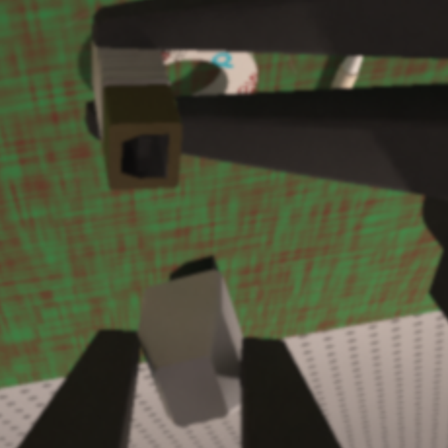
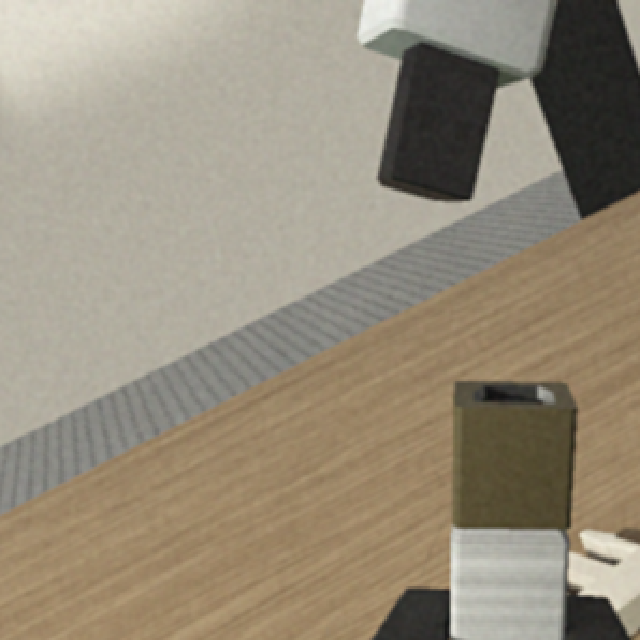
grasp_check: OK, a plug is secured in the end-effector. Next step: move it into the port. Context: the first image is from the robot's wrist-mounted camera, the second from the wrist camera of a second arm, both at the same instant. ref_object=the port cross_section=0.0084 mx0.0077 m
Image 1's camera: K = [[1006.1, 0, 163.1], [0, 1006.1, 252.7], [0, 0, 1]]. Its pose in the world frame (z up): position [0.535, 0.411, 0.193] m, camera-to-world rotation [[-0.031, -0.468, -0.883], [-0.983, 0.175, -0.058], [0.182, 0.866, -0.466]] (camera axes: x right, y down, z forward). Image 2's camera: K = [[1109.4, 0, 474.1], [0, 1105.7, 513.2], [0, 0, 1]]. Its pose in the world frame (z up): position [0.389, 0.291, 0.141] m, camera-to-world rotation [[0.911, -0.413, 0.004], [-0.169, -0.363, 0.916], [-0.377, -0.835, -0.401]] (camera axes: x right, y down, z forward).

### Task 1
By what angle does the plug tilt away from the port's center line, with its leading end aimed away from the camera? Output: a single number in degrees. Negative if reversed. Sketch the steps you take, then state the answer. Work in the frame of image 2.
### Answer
If it were straight, the plug would be seen about 86° from end-on
It's seen about 97° from end-on
Its tail end leans 97 - 86 = 11° away from the camera, so its leading end points toward the camera
Answer: -11
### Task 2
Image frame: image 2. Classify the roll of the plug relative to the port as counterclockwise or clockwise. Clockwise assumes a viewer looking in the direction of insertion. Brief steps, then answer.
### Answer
Across its leading end, its midline runs from [378, 180] to [457, 203]
Matched to the port, that would run from [376, 182] to [460, 202]
So it's rolled about 20° counterclockwise
Answer: counterclockwise
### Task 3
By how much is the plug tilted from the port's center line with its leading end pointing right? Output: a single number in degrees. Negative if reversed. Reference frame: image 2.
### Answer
-11
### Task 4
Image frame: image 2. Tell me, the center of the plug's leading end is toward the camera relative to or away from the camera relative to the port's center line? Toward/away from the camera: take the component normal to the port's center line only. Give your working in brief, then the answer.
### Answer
Image 2: leading end at [418, 192], port at [513, 394]
Image 1: leading end at [198, 282], port at [144, 156]
Let g be the gap along the axis, d the offset away from image 2's camera, and s the offset to the right in image 2
s ≈ -9.7 mm
In image 2 it looks 18.5 mm out along the axis: 0.97 g + 0.24 d + 0.01 s = 18.5
In image 1 it looks 3.9 mm across the axis (right is positive): -0.97 d + 0.23 s = 3.9
Solving: g = 20.7 mm, d = -6.3 mm
Answer: toward
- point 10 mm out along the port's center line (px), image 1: [152, 191]
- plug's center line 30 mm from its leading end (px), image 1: [192, 392]
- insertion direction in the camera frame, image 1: [-0.13, -0.60, 0.79]
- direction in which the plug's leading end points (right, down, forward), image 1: [0.05, -0.43, 0.90]
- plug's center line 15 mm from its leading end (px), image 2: [453, 27]
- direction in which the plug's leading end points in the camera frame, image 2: [-0.22, 0.96, 0.15]
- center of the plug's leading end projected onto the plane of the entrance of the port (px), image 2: [417, 407]
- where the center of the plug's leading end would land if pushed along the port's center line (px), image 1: [178, 205]
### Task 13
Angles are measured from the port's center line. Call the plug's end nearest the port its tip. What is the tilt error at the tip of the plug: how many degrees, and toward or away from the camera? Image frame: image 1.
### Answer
14° away from the camera
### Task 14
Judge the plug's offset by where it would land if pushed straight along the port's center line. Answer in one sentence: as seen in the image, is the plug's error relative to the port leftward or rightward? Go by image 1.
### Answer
Its error is rightward.
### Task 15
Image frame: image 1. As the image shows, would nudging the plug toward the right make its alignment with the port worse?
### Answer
Yes
